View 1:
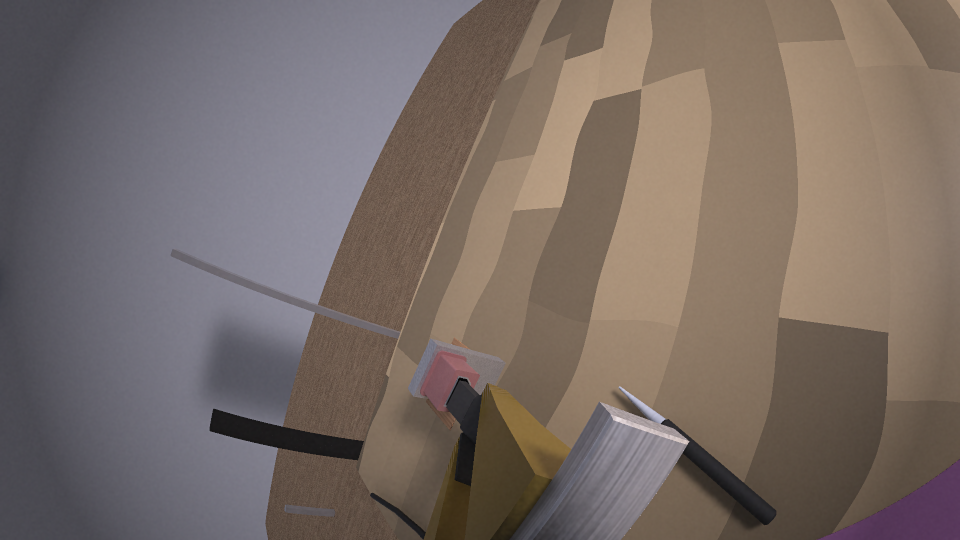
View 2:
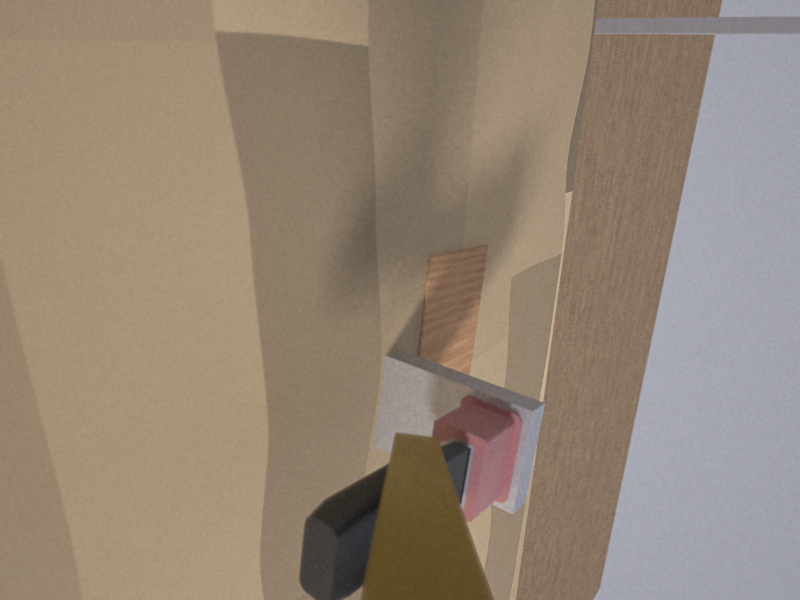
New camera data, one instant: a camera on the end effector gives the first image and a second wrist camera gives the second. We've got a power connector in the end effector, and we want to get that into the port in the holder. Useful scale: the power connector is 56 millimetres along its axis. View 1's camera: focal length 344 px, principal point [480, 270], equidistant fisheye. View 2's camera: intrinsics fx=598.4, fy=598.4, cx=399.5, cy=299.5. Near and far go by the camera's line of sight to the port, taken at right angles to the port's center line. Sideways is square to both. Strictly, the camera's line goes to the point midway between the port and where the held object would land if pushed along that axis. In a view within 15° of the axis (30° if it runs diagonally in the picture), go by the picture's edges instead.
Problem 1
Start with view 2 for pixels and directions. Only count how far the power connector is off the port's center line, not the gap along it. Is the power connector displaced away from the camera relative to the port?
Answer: No
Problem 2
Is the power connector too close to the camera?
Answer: Yes.
